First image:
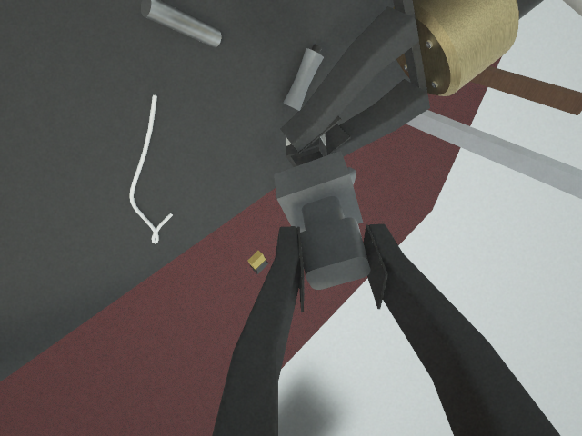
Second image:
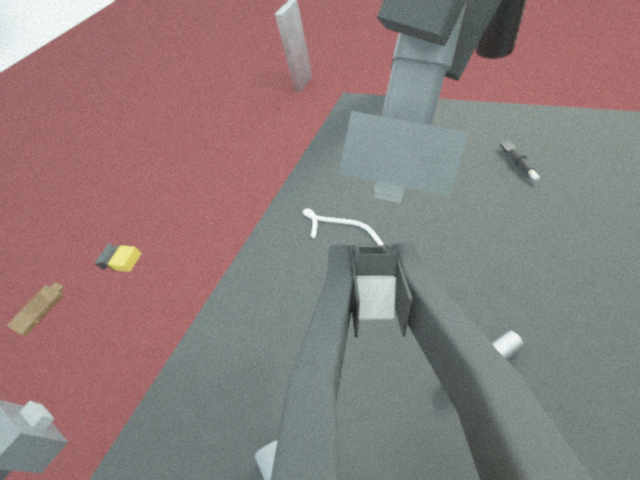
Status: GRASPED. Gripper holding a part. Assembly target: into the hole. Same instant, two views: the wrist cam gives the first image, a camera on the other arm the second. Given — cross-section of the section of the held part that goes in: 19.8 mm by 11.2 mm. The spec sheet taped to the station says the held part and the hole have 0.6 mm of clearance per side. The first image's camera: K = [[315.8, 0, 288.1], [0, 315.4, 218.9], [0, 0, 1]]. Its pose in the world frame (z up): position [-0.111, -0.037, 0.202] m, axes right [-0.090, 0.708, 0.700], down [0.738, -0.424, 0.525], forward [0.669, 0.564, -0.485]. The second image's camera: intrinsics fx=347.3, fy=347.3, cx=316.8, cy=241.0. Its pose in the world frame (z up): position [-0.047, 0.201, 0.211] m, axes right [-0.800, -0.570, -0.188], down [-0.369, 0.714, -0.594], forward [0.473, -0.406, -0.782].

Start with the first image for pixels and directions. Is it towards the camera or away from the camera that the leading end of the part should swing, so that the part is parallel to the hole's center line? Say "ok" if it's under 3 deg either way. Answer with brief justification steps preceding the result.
If it were straight, the part would be seen about 52° from end-on
It's seen about 39° from end-on
Its rear end leans 52 - 39 = 13° towards the camera, so its leading end points away from the camera
Answer: towards
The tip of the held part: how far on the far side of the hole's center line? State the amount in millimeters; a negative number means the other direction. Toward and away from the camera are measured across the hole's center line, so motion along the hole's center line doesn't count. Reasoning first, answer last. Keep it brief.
The first image: leading end at (314, 179), hole at (307, 157)
The second image: leading end at (386, 195), hole at (372, 249)
Let g be the gap along the axis, d the offset away from the first image's camera, and s the offset to the right in the first image
s ≈ 3.7 mm
In the first image it looks 14.4 mm out along the axis: 0.75 g + 0.66 d - 0.01 s = 14.4
In the second image it looks 5.7 mm across the axis (right is positive): -0.98 d - 0.21 s = 5.7
Solving: g = 25.1 mm, d = -6.6 mm
Answer: -6.6
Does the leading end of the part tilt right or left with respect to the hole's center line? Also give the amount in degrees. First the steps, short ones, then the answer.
Leading end at (314, 179)
50 mm back along its center line: (328, 234)
If it were straight, that would be at (320, 246)
The difference has a component of 8.8 px right
At about 1.75 px/mm, that's 8.8 / 1.75 = 5.0 mm
Its rear end leans asin(5.0 / 50) = 6° that way, so its leading end points left
Answer: left, 6 deg
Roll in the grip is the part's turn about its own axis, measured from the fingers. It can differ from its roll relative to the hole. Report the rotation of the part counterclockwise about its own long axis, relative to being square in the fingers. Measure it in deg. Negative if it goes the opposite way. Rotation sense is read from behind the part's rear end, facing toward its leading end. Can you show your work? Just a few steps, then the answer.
Across its leading end, its midline runs from (300, 183) to (327, 174)
Square in the fingers, that would run from (300, 180) to (328, 178)
So it's rolled about 19° counterclockwise
Answer: 19
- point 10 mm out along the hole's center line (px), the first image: (308, 168)
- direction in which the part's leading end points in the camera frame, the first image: [-0.10, -0.71, 0.70]
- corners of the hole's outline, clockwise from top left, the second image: (357, 245), (382, 245), (389, 253), (361, 253)
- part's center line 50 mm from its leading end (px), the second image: (417, 72)
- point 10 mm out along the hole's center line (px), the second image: (373, 228)
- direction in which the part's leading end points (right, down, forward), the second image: [-0.17, 0.93, 0.34]
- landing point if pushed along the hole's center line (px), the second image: (385, 251)
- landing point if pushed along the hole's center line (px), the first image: (311, 151)
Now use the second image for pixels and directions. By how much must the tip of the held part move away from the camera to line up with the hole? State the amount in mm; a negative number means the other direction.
4.9
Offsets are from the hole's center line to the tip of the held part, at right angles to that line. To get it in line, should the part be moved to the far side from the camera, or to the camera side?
To the far side from the camera, 4.9 mm.
